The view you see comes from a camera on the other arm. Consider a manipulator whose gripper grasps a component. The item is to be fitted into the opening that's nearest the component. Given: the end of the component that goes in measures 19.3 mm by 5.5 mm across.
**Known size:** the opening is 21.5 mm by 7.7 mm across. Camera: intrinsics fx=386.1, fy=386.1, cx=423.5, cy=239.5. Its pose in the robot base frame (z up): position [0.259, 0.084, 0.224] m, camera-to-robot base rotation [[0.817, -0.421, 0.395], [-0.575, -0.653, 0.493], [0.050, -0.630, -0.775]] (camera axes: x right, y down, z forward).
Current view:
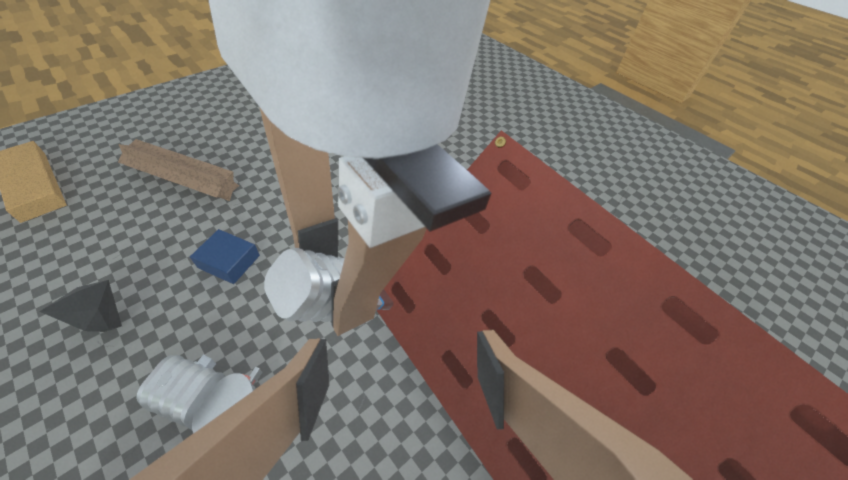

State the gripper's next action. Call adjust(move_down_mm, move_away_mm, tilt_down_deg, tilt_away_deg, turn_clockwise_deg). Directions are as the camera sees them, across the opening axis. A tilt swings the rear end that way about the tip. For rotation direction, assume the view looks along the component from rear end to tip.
adjust(0.1, 0.0, 0, 0, 0)
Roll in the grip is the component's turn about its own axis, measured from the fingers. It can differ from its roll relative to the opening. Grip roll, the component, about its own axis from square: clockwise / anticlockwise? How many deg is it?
0 degrees
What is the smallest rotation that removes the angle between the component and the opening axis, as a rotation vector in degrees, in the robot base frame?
[0, 0, 0]
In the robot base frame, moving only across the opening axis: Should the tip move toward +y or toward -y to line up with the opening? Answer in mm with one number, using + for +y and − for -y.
-0.1
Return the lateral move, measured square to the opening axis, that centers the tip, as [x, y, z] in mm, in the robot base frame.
[0.0, -0.1, 0.0]
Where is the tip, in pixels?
(382, 294)
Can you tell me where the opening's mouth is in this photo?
(401, 297)
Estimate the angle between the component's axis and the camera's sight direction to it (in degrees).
36 degrees
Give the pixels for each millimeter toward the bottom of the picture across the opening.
1.7
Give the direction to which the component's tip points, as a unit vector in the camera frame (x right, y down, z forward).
[0.50, 0.19, 0.84]
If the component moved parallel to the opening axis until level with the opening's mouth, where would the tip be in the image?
(401, 297)
